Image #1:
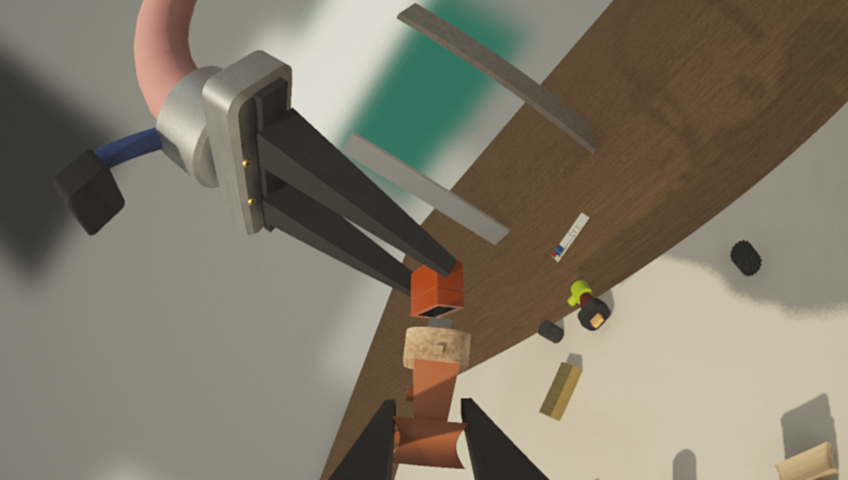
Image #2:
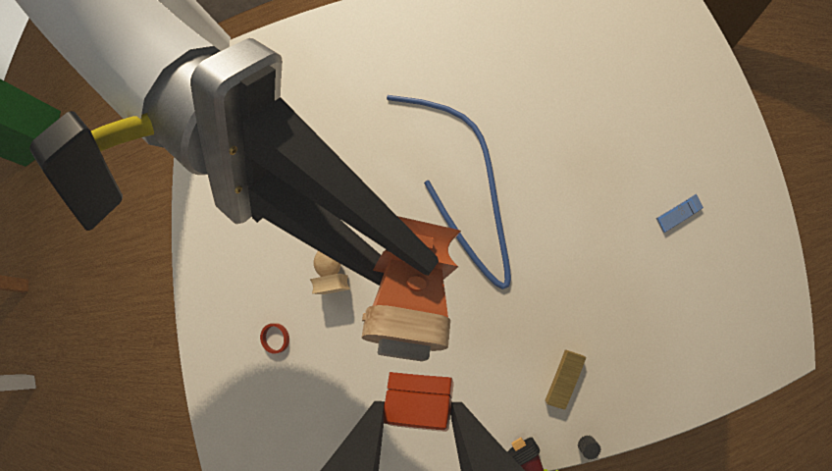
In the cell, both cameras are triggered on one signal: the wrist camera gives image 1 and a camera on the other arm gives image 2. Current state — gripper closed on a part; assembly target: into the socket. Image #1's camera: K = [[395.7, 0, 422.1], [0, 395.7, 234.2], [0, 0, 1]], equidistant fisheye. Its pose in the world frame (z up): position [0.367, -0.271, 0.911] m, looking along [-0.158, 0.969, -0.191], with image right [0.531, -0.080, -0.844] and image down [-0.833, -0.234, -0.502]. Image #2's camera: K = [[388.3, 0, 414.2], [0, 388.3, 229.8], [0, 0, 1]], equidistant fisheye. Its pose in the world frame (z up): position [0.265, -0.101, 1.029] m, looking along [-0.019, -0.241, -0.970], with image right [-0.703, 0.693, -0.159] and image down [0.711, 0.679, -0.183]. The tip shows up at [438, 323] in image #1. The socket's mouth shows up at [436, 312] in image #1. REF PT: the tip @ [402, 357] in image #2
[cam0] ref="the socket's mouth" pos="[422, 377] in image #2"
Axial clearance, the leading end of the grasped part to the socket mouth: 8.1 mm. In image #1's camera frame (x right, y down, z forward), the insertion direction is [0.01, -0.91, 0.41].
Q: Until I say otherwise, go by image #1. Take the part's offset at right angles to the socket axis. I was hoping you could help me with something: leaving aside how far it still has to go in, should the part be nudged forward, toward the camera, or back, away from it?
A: back
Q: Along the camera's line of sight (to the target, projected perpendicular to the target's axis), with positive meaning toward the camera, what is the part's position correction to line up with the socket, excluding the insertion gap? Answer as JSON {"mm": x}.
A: {"mm": -10}
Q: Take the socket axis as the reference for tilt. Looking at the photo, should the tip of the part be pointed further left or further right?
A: It should be pointed further left.
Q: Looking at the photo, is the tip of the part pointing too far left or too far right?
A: It's pointing too far right.
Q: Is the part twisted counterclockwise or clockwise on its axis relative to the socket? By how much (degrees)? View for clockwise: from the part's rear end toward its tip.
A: 25° counterclockwise
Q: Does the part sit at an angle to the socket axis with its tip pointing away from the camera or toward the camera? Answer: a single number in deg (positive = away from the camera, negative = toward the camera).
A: 3
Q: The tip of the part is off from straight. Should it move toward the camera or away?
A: toward
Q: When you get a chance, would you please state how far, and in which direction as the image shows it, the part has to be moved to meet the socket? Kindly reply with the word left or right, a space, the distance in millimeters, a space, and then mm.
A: left 1 mm
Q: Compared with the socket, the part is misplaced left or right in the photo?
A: Right
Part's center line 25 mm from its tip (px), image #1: [433, 376]
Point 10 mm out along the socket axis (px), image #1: [436, 331]
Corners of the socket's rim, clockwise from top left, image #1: [416, 315], [438, 305], [457, 308], [434, 317]
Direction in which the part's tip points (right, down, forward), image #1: [0.10, -0.89, 0.45]
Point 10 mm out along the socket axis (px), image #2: [424, 357]
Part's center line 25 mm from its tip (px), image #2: [409, 306]
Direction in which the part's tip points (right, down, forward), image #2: [-0.11, 0.90, -0.43]
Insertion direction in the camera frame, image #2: [-0.12, 0.84, -0.52]
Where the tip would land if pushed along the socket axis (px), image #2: [400, 374]
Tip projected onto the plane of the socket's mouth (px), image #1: [438, 306]
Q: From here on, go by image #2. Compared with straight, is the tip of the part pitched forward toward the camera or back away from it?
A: The tip is pitched back away from the camera.
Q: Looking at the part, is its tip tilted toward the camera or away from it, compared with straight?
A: away
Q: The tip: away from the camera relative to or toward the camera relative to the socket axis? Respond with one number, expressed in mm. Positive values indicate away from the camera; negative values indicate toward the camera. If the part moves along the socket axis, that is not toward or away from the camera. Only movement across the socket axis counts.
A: -2
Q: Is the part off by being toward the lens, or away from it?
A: Toward the lens, 2 mm.
